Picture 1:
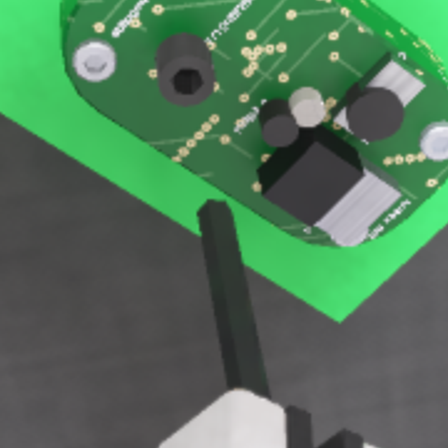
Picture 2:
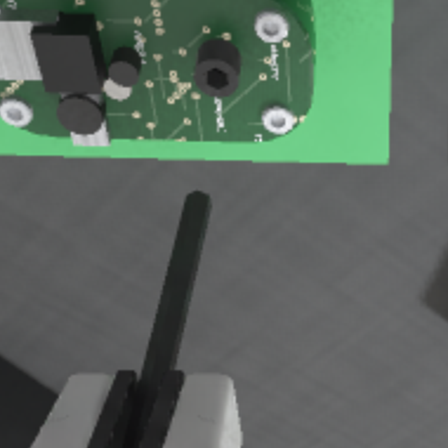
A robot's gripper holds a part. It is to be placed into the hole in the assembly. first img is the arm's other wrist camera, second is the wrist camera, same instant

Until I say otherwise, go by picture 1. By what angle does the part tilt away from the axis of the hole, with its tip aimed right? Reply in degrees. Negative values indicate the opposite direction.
-1
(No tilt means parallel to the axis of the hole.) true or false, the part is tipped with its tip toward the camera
true
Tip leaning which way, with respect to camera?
Toward the camera.
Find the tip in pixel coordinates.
x=214, y=210
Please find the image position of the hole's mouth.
x=187, y=81
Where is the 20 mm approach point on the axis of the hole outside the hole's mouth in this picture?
x=205, y=187
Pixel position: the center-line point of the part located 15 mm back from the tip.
x=235, y=319
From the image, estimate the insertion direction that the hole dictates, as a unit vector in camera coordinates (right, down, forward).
[-0.11, -0.58, 0.80]
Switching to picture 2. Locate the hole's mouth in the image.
x=216, y=78
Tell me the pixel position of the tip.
x=199, y=199
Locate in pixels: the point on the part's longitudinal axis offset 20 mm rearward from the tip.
x=172, y=311
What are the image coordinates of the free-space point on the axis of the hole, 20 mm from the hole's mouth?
x=202, y=171
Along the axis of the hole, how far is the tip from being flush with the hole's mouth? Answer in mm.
24.7 mm
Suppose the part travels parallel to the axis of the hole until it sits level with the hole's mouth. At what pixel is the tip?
x=216, y=82
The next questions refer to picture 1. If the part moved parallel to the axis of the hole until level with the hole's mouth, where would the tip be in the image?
x=190, y=77
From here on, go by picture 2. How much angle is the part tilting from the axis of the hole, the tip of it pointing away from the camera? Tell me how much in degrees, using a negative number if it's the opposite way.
+1
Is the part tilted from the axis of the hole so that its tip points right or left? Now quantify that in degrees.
Right, 3°
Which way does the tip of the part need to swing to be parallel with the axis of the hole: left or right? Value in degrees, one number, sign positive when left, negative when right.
+3
